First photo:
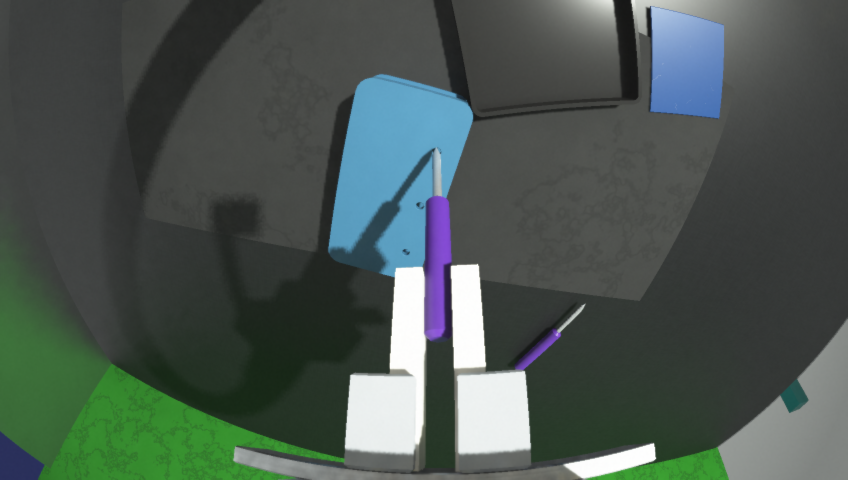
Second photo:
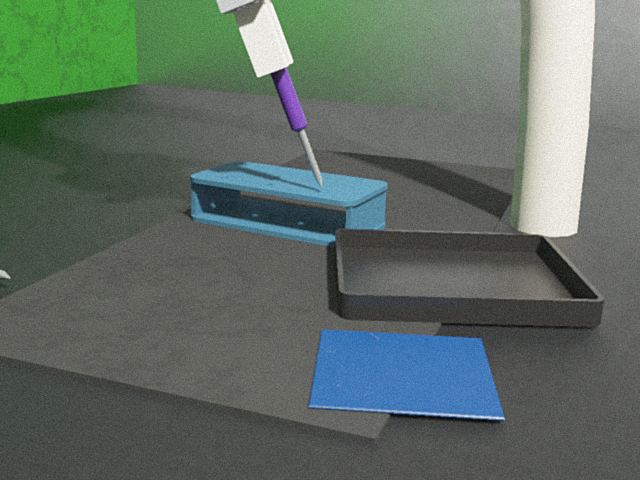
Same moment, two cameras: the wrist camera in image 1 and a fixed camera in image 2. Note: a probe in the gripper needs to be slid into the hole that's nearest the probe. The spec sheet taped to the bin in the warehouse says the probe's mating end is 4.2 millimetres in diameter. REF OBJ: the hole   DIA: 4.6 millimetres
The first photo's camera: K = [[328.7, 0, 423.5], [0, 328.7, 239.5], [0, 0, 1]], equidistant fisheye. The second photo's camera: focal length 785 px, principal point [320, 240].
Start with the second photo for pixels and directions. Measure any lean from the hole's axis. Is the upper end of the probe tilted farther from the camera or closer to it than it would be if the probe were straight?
farther
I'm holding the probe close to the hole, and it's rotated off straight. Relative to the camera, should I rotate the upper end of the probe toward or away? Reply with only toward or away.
toward
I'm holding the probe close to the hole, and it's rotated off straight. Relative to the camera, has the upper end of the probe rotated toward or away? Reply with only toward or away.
away
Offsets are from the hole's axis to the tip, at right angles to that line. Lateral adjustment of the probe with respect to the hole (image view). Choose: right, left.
Left
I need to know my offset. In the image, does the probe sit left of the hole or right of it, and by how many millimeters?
Right of it, 3 mm
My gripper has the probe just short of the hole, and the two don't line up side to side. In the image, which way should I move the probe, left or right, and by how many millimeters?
Left, 3 mm
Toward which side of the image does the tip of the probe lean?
Right
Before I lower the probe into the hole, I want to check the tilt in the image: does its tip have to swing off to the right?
No
